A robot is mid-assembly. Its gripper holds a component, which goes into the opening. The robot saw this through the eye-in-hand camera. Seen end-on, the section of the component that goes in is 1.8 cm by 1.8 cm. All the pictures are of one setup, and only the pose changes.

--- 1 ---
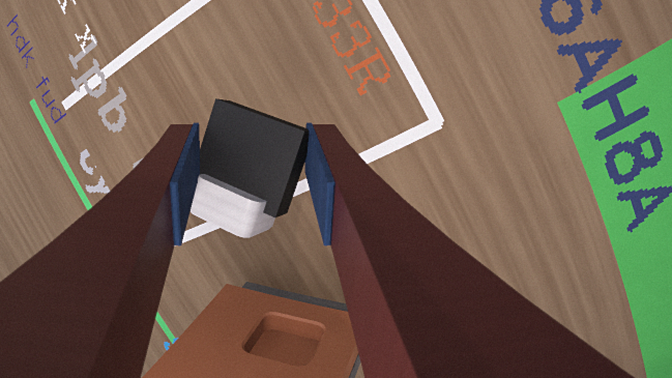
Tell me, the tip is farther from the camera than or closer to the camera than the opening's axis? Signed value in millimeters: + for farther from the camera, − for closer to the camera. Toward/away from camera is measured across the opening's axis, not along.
5.4
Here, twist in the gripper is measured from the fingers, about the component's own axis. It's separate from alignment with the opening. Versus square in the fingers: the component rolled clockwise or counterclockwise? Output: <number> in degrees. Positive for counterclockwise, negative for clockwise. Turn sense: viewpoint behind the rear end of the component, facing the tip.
-26
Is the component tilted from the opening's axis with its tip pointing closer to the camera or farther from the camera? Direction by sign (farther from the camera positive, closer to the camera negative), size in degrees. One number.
-10
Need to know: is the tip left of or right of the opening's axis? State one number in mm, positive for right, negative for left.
-14.5

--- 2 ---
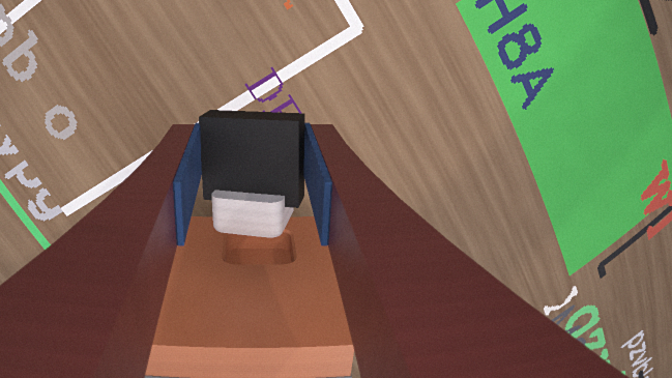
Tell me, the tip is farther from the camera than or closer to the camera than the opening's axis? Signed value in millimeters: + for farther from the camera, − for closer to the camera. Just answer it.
-5.4
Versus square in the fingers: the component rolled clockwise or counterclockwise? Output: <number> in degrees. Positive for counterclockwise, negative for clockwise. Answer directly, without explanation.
-16
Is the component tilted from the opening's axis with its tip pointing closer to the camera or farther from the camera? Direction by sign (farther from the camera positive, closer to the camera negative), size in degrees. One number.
-2
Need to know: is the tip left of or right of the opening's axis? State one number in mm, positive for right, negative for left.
-1.2

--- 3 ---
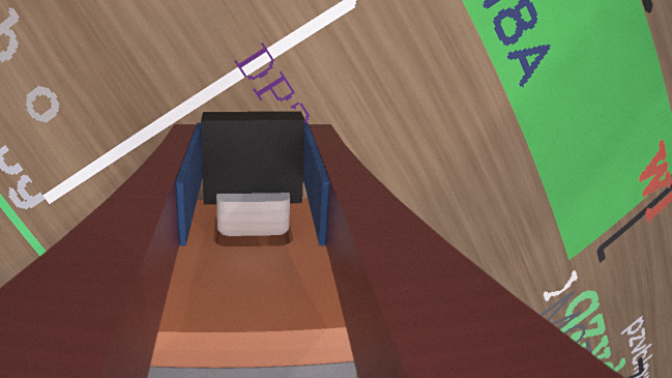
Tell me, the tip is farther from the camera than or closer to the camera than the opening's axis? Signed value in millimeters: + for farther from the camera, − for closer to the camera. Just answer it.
0.0
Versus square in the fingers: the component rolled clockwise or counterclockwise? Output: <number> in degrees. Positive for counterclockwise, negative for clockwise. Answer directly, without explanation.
2
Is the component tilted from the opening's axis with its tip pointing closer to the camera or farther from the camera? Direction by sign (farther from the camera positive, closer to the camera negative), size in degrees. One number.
0
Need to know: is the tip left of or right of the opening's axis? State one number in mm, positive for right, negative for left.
0.0

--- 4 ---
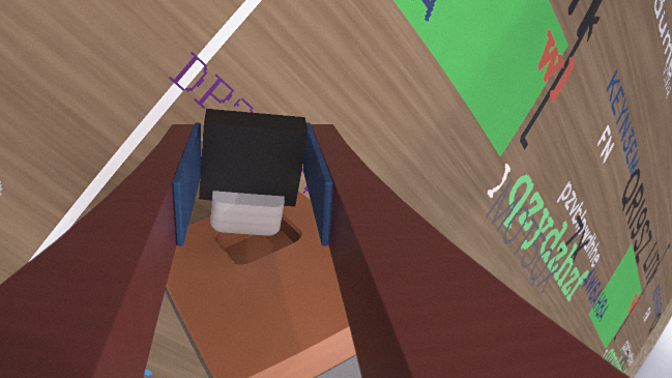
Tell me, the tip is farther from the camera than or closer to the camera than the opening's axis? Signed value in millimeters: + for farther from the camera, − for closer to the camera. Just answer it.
4.8
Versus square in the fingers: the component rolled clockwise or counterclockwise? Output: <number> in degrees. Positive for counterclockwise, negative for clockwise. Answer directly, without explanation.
1
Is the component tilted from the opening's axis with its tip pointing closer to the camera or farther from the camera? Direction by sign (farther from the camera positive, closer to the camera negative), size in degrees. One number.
7
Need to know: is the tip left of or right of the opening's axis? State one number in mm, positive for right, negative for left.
-1.6

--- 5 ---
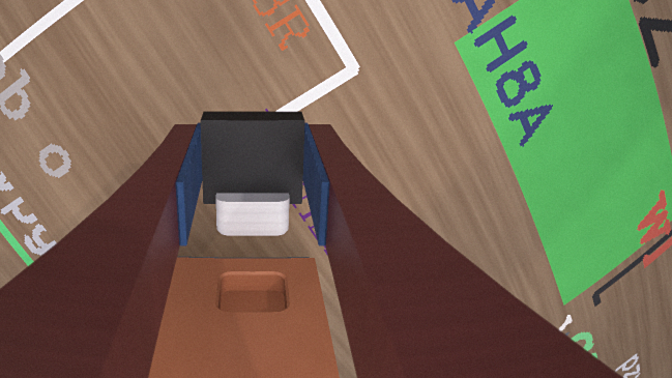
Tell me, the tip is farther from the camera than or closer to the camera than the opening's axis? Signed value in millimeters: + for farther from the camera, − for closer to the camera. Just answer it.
0.0
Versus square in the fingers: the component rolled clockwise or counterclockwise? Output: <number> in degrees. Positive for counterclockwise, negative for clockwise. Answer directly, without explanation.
0
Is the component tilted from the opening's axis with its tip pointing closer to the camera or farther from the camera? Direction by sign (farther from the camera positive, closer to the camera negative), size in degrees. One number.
0
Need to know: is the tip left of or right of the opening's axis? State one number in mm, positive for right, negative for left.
0.0

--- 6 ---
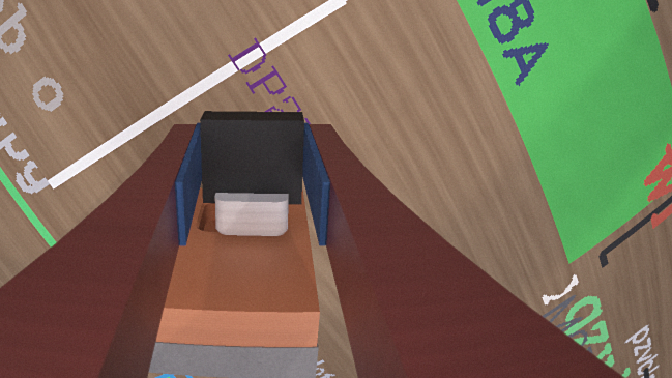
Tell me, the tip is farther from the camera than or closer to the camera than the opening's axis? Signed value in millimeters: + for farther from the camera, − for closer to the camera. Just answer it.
-5.7
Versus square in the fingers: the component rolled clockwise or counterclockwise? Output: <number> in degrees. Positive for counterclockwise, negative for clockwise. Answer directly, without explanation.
-2
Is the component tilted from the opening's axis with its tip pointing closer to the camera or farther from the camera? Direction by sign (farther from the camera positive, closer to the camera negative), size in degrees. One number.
0
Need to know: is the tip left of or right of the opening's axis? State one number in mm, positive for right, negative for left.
4.6

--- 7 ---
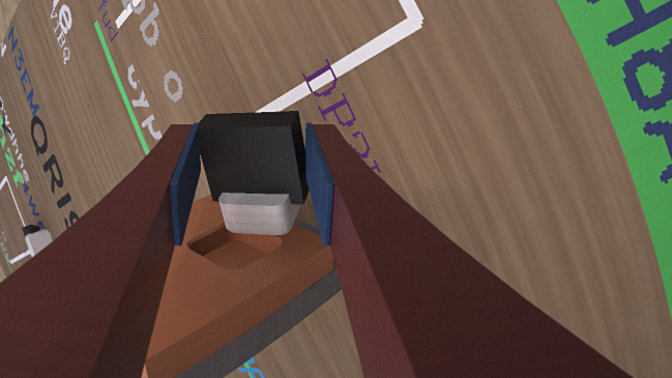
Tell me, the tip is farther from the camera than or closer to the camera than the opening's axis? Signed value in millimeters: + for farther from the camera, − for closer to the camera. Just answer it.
4.8
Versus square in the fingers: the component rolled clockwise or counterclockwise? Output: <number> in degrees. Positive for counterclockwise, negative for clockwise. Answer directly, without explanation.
-18
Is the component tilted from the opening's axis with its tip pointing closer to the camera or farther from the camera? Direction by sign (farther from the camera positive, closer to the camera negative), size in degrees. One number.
7
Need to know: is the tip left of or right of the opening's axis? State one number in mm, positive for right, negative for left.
8.7

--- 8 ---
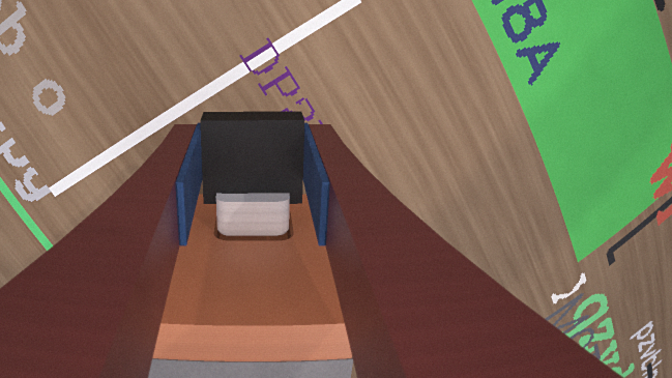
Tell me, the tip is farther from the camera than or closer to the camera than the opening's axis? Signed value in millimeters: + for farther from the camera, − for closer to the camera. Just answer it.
0.0
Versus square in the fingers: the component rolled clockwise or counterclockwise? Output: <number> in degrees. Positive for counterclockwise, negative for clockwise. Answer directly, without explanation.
0
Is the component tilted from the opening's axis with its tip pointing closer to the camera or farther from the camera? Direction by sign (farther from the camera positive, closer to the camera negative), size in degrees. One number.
0
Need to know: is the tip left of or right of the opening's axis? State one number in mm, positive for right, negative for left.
-0.2
